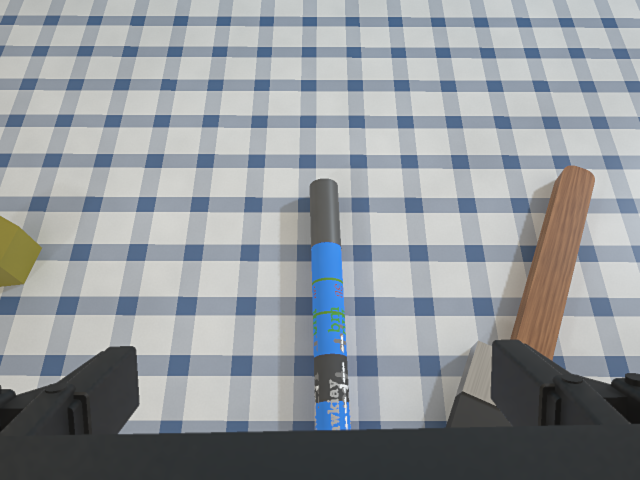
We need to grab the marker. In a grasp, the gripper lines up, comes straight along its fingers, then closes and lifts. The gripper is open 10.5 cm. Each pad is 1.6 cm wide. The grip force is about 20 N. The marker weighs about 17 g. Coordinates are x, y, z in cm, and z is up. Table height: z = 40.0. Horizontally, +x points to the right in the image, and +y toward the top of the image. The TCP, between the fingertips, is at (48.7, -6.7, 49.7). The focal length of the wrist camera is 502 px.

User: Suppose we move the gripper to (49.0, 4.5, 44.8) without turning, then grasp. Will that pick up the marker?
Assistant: No

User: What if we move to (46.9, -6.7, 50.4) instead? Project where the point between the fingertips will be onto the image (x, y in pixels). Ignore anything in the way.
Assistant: (255, 367)

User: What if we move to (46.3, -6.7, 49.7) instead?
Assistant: (237, 373)

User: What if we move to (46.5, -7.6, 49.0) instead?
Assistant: (243, 407)

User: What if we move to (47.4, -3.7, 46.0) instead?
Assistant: (285, 318)
